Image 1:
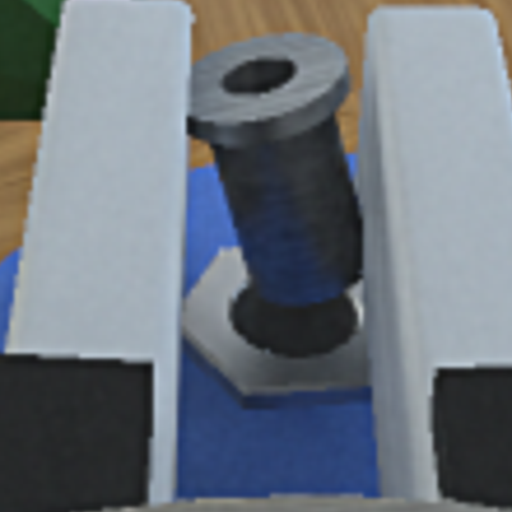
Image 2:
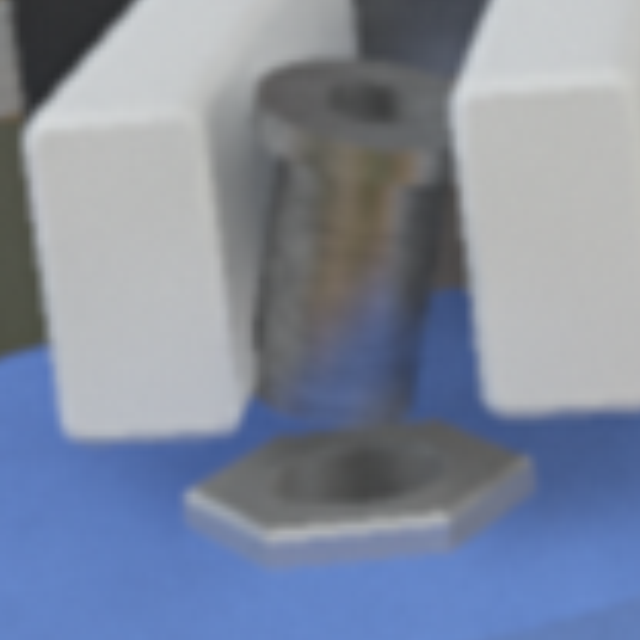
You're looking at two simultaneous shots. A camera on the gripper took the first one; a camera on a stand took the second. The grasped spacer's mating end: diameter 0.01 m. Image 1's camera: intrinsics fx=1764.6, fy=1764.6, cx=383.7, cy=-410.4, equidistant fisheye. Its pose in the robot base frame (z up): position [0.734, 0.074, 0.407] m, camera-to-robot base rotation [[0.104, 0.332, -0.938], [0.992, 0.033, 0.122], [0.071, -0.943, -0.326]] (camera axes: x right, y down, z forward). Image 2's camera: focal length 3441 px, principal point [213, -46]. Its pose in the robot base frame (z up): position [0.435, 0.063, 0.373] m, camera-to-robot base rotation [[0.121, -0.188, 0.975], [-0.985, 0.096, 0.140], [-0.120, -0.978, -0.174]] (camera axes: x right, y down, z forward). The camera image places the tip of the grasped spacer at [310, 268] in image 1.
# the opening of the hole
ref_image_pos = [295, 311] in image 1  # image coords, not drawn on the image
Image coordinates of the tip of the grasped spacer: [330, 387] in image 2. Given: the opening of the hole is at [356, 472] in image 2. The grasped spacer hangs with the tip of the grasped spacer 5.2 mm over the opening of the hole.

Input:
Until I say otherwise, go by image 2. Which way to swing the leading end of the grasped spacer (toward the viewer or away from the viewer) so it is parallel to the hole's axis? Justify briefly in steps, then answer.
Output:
If it were straight, the grasped spacer would be seen about 73° from end-on
It's seen about 64° from end-on
Its top leans 73 - 64 = 9° toward the viewer, so its leading end points away from the viewer
Answer: toward

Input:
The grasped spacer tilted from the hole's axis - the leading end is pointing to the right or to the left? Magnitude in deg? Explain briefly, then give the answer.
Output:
Leading end at [330, 387]
10 mm back along its center line: [353, 232]
If it were straight, that would be at [310, 222]
The difference has a component of 41.3 px to the right
At about 17.36 px/mm, that's 41.3 / 17.36 = 2.4 mm
Its top leans asin(2.4 / 10) = 14° that way, so its leading end points to the left
Answer: left, 14°

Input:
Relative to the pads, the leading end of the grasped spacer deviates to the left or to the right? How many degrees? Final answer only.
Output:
left, 15°

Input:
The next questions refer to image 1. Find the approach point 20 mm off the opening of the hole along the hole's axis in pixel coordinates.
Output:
[306, 118]

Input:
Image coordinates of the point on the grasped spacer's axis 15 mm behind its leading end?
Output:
[267, 110]

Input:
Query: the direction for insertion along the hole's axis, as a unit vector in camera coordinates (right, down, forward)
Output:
[-0.07, 0.94, 0.33]

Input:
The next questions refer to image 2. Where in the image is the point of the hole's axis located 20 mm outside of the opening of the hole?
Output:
[317, 141]

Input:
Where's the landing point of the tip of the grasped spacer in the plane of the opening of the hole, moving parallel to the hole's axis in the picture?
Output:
[340, 472]

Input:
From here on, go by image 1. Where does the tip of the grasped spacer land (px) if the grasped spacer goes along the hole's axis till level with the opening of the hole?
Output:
[307, 314]
